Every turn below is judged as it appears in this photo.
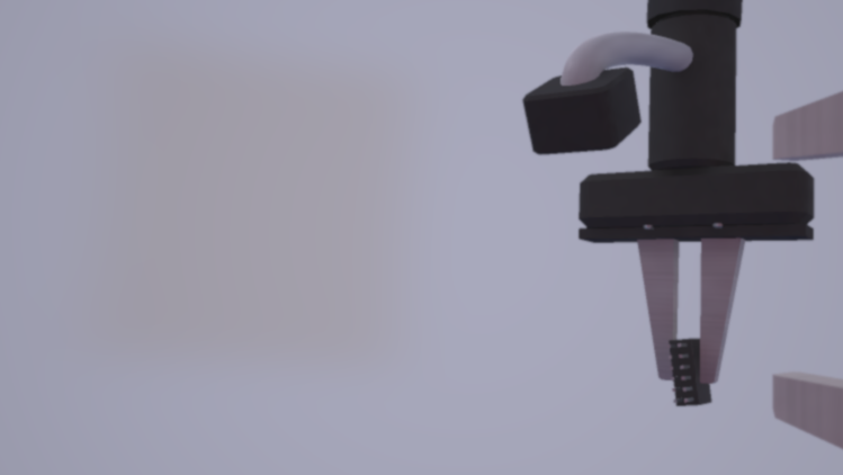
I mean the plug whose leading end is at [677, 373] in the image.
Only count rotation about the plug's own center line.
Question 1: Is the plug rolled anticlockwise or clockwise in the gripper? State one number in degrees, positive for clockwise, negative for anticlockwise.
-7.9
